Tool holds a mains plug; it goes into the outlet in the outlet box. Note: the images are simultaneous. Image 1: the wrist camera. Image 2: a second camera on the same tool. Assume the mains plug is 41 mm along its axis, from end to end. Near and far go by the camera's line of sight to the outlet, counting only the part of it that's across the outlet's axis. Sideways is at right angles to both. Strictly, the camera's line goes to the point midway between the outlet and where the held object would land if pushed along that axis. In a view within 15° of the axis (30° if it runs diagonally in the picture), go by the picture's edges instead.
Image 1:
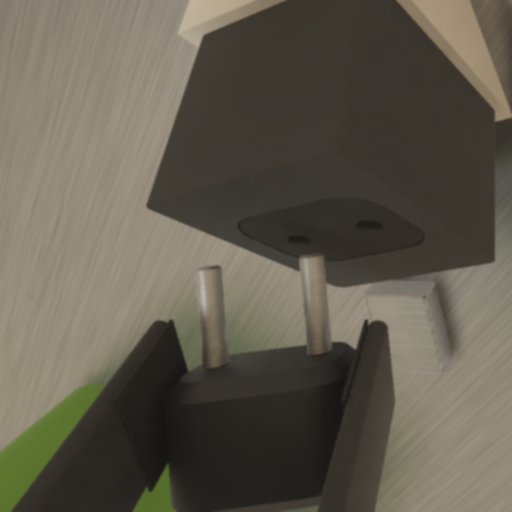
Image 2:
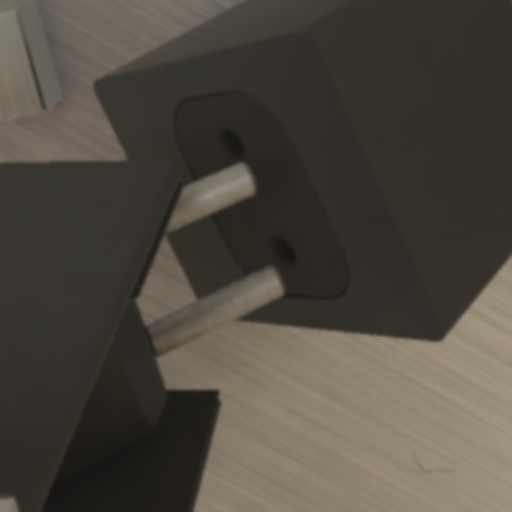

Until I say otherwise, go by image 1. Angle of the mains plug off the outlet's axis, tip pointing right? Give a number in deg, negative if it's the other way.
-15

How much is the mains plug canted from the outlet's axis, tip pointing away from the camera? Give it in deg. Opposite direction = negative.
-23

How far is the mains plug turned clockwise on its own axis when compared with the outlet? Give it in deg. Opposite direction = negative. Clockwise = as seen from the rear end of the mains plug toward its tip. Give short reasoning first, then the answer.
Across its tip, its midline runs from x=196, y=267 to x=322, y=252
Matched to the outlet, that would run from x=215, y=263 to x=307, y=256
So it's rolled about 26° clockwise
=> 26

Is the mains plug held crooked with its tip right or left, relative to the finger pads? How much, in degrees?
left, 7 degrees

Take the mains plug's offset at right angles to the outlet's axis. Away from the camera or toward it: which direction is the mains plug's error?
Toward the camera.
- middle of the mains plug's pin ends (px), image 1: x=259, y=260
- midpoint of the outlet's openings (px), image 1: x=333, y=233
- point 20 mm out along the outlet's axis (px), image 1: x=318, y=328
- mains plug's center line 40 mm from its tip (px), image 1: x=278, y=482
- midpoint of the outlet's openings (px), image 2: x=257, y=198
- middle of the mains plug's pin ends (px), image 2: x=266, y=229
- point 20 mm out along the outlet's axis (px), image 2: x=153, y=279
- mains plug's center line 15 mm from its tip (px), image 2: x=155, y=281
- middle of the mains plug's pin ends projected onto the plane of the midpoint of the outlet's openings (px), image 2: x=320, y=184
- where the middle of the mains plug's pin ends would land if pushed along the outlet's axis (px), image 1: x=271, y=206

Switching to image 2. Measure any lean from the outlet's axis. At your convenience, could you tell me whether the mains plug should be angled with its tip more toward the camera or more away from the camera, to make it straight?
Away

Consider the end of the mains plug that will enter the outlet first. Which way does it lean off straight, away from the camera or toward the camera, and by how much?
Toward the camera, 24°
